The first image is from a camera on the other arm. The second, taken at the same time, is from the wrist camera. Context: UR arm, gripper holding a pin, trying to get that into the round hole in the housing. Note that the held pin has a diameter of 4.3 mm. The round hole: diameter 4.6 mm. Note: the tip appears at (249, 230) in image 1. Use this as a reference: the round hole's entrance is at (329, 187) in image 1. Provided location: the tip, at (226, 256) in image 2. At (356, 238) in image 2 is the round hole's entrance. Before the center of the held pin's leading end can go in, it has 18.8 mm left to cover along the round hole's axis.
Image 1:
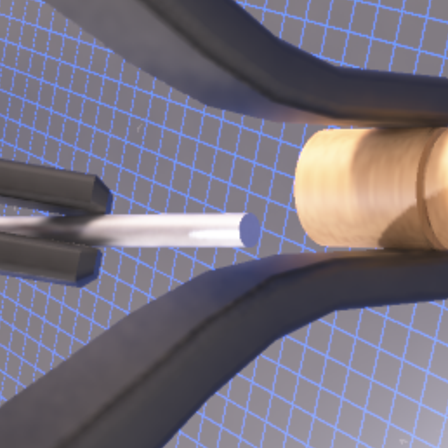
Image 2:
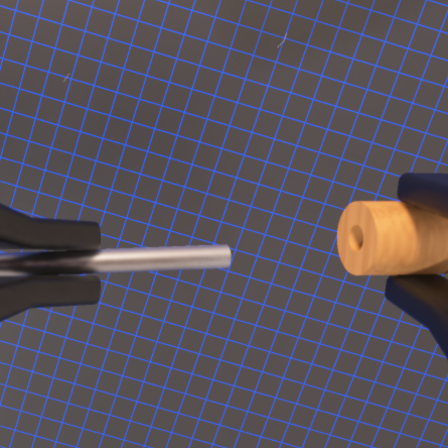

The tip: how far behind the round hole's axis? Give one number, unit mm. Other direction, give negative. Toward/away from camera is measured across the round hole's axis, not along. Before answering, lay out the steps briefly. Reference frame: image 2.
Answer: Image 2: tip at (226, 256), round hole at (356, 238)
Image 1: tip at (249, 230), round hole at (329, 187)
Let g be the gap along the axis, d the offset away from image 2's camera, and s the offset downward in image 2
s ≈ 2.9 mm
In image 2 it looks 21.7 mm out along the axis: 0.87 g + 0.5 d - 0.01 s = 21.7
In image 1 it looks 9.7 mm out along the axis: 0.82 g - 0.56 d + 0.13 s = 9.7
Solving: g = 18.8 mm, d = 10.8 mm
=> +10.8

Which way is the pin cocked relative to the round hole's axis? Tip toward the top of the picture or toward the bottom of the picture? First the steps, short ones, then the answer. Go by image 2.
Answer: Tip at (226, 256)
30 mm back along its center line: (63, 262)
If it were straight, that would be at (63, 258)
The difference has a component of 4.7 px toward the bottom of the picture
At about 5.68 px/mm, that's 4.7 / 5.68 = 0.8 mm
Its rear end leans asin(0.8 / 30) = 2° that way, so its tip points toward the top of the picture
=> Up

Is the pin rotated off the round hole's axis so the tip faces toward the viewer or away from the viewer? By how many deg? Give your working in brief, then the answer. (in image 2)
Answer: If it were straight, the pin would be seen about 69° from end-on
It's seen about 69° from end-on
Its rear end leans 69 - 69 = 0°
=> 0°

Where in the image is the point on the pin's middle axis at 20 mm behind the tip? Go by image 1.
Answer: (128, 230)

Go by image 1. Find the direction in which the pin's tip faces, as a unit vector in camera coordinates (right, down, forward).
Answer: [0.84, -0.02, -0.53]

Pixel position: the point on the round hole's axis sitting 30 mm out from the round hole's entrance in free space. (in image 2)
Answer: (185, 239)

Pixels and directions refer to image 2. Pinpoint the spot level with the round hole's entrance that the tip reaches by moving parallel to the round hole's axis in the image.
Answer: (324, 255)

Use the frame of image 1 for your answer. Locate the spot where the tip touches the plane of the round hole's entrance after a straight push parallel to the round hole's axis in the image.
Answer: (378, 234)

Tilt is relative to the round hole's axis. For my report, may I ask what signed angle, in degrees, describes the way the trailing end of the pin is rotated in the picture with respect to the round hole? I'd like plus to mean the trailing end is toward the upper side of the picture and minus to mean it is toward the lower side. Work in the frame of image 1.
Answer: -2°
